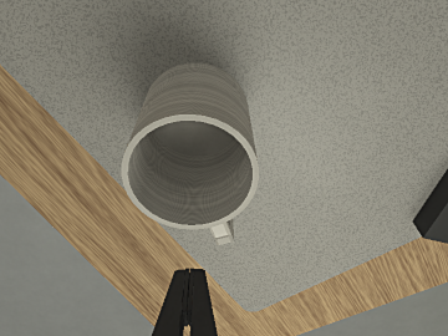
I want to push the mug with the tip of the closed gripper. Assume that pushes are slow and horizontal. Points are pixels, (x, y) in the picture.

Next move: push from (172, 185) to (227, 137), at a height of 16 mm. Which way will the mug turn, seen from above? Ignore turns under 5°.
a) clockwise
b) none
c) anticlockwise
c
